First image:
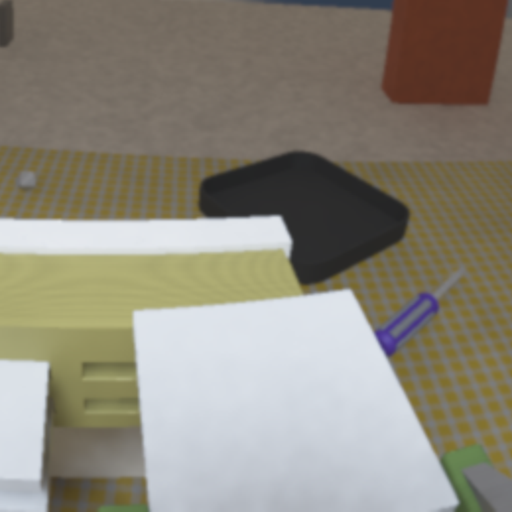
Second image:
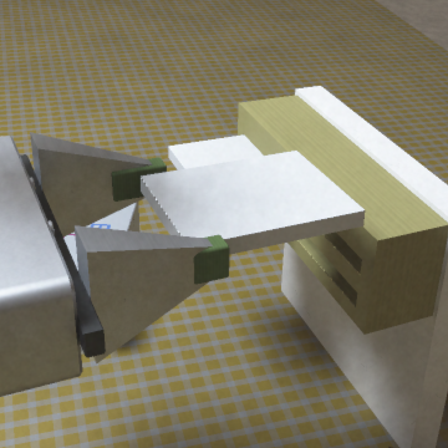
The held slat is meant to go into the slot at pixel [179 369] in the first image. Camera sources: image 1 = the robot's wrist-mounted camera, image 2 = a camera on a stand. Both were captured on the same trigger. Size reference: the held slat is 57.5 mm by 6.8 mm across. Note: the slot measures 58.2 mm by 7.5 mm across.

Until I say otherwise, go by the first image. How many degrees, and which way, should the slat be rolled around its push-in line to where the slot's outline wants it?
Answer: 3° clockwise.

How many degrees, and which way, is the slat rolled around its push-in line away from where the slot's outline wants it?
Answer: 3° counterclockwise.
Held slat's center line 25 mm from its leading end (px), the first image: x=264, y=381
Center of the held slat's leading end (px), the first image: x=244, y=311

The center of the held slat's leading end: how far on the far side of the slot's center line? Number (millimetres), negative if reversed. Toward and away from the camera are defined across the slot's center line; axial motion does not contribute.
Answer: -29.2
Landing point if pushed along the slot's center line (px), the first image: x=237, y=286
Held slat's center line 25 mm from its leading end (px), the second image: x=272, y=196
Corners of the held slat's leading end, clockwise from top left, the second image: x=297, y=150, x=365, y=210, x=363, y=226, x=296, y=164
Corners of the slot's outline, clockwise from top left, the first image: x=82, y=363, x=275, y=354, x=271, y=370, x=83, y=379
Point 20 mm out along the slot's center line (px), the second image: x=287, y=240
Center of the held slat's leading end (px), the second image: x=328, y=185
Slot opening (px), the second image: x=327, y=231

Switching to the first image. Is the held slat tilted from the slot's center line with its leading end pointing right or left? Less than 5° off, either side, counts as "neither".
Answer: neither
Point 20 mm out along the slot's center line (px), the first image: x=187, y=419
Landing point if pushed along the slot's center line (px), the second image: x=350, y=181

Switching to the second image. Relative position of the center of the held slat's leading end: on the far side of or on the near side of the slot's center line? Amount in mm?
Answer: 30.5 mm to the near side
